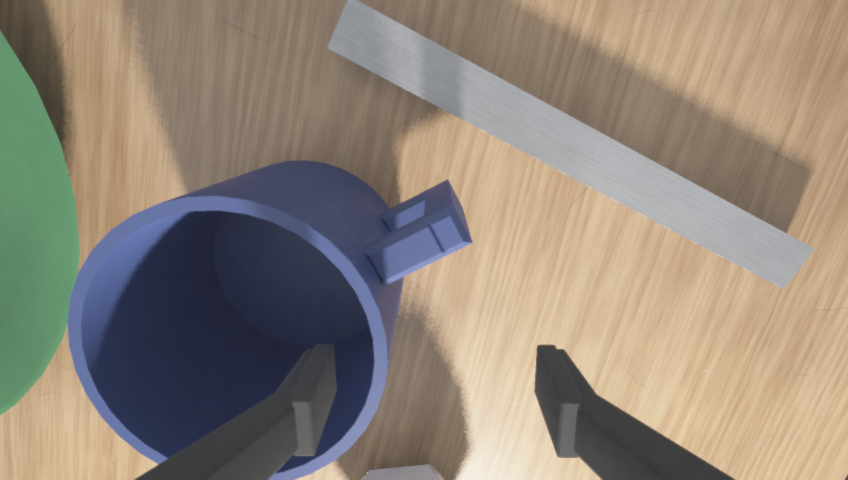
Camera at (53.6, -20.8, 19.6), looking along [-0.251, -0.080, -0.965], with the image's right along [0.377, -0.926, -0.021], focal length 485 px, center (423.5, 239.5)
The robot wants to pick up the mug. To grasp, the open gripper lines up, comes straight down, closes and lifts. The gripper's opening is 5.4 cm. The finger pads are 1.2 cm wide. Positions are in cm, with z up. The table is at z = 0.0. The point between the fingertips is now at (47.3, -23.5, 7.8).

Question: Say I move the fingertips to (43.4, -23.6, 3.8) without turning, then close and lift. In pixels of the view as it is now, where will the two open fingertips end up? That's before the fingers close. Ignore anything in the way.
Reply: (327, 400) and (472, 400)

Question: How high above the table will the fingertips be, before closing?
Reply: 3.8 cm

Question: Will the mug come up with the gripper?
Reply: No
